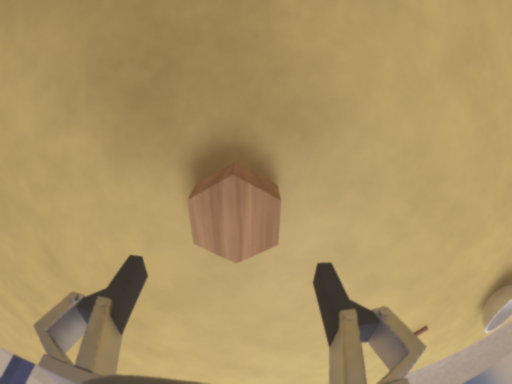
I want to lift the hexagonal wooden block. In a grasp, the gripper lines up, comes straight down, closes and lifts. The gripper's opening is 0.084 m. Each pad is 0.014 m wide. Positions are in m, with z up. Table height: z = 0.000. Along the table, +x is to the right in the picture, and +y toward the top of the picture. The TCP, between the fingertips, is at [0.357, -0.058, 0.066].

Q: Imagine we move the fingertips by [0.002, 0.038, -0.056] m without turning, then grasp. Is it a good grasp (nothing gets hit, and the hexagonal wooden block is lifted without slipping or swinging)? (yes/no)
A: no

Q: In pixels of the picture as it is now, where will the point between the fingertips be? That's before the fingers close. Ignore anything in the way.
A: [236, 159]

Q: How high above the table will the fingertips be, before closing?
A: 0.010 m

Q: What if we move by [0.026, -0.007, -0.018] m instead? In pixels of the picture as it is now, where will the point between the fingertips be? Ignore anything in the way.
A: [279, 260]

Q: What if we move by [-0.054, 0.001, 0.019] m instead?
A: [111, 291]

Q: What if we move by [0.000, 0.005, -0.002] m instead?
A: [227, 263]

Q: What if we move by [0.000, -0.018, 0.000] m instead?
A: [230, 298]

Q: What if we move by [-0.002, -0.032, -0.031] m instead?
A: [231, 276]

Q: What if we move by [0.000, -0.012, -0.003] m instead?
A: [229, 285]

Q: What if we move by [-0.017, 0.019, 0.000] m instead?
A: [187, 240]

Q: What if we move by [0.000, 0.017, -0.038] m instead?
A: [231, 205]
